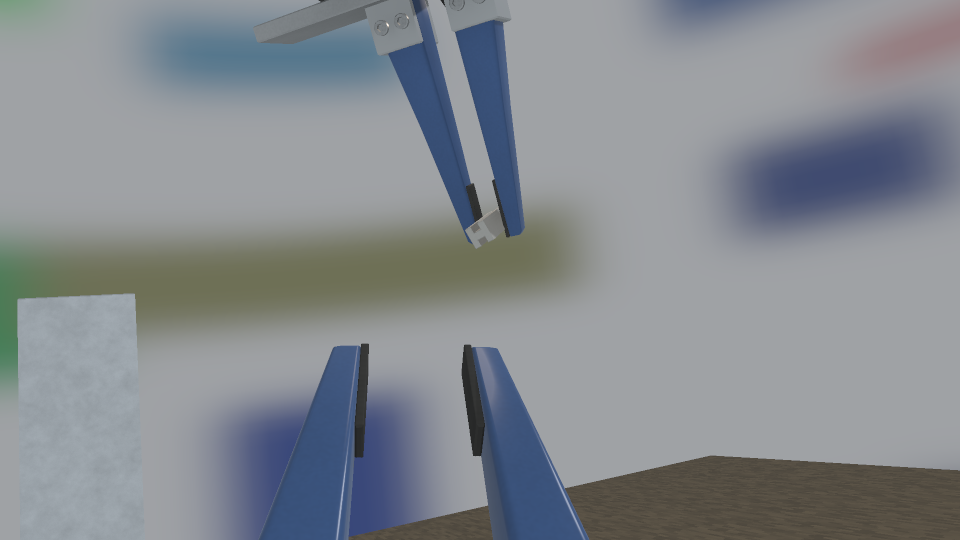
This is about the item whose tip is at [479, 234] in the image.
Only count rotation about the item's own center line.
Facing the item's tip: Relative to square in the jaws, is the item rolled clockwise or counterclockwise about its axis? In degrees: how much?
Counterclockwise, 16°
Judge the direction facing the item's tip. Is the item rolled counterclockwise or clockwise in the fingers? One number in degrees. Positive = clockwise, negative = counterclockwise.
-16
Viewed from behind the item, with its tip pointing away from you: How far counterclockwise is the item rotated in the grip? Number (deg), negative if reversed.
-16
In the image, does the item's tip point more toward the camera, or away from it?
Toward
